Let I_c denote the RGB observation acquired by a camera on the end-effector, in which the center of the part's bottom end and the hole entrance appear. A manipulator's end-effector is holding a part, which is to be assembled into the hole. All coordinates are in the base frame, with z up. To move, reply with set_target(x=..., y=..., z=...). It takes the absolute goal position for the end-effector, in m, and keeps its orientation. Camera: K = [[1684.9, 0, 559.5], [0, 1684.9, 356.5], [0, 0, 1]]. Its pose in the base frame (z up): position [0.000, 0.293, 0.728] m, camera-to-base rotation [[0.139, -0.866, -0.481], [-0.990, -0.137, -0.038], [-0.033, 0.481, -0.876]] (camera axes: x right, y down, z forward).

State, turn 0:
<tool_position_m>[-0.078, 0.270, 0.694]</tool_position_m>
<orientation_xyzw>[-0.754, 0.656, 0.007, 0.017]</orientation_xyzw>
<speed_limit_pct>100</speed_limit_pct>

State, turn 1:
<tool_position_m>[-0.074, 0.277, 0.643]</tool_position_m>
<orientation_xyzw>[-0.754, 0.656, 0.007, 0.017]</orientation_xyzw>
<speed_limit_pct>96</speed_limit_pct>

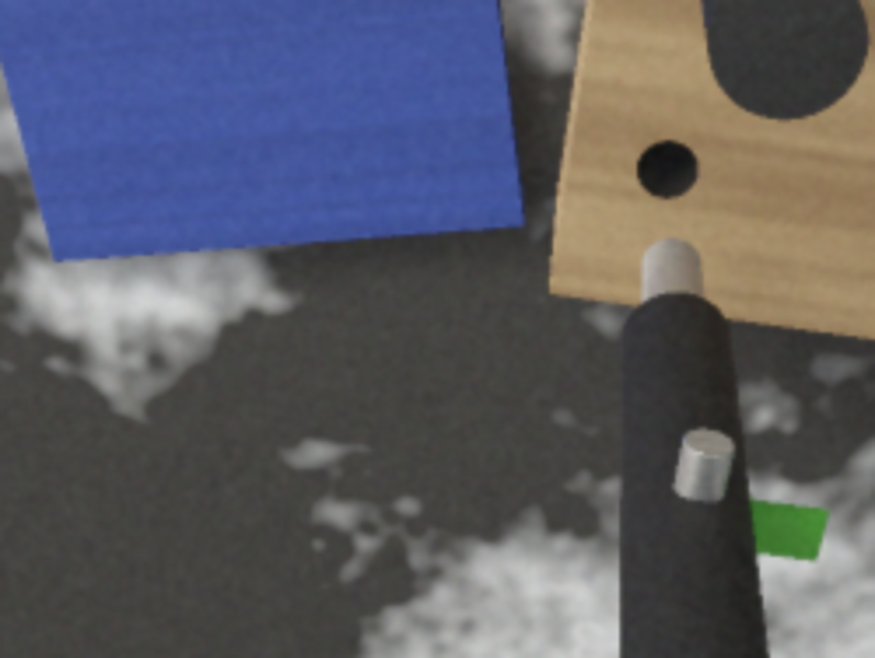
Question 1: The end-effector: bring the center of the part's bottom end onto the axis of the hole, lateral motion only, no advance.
set_target(x=-0.070, y=0.278, z=0.643)

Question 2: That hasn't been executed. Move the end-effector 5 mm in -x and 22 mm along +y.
set_target(x=-0.079, y=0.299, z=0.643)

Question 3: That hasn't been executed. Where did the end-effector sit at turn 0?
[-0.078, 0.270, 0.694]
